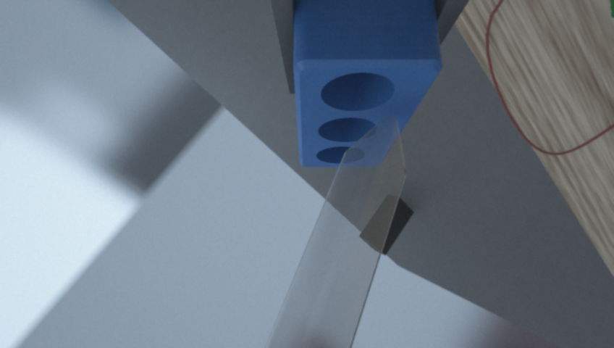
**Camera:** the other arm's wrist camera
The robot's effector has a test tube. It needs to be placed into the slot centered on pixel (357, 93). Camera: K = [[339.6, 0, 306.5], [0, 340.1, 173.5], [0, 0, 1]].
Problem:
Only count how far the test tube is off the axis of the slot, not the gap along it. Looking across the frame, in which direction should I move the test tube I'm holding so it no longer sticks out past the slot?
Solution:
To the left.
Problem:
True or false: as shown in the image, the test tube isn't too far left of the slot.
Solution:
True
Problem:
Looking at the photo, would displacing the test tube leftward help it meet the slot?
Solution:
Yes
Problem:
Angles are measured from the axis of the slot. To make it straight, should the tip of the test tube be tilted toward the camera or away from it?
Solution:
The tip should be tilted 13° toward the camera.
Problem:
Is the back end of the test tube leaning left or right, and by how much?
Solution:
Left, 20°
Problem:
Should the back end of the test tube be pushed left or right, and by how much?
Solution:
Right, 20°
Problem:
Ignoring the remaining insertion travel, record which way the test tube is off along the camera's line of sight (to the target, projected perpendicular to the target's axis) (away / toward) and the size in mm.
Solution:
Away, 14.4 mm
